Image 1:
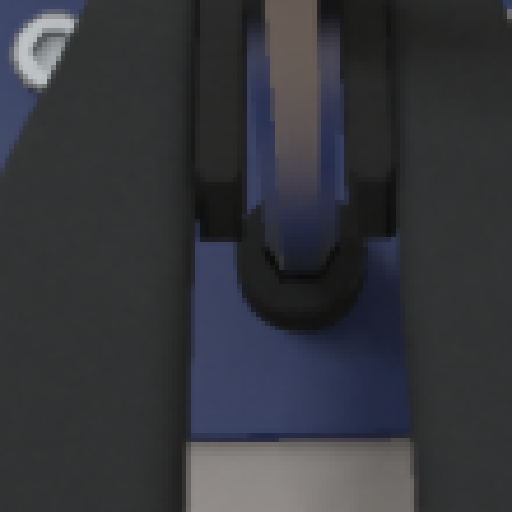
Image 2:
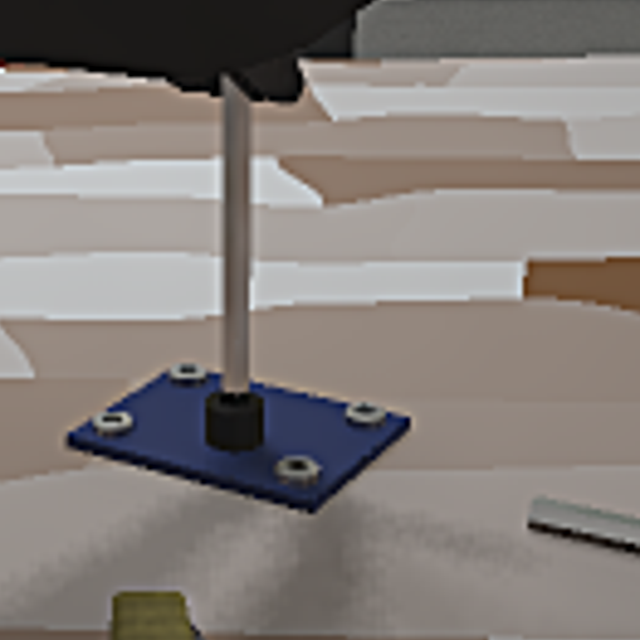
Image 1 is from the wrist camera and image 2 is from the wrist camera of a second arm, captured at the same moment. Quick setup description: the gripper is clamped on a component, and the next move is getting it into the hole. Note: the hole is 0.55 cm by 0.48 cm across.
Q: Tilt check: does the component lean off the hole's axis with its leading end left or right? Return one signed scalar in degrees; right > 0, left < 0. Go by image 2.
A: 0
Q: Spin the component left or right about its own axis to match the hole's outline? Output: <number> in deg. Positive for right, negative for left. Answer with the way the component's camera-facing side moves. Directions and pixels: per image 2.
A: 0
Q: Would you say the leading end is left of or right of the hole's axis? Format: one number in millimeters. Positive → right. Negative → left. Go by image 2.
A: 0.0
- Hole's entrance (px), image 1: [300, 249]
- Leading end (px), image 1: [301, 243]
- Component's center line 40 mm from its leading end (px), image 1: [294, 69]
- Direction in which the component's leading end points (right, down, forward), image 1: [0.01, 0.46, 0.89]
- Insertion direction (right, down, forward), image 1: [0.01, 0.46, 0.89]
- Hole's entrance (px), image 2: [234, 399]
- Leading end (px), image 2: [234, 389]
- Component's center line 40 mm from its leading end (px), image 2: [237, 142]
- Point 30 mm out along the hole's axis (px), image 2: [236, 218]
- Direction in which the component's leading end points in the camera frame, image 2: [0.04, 0.93, 0.37]
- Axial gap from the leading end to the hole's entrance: 1.8 mm
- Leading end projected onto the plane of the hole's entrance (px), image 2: [234, 399]
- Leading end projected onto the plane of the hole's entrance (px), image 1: [301, 249]
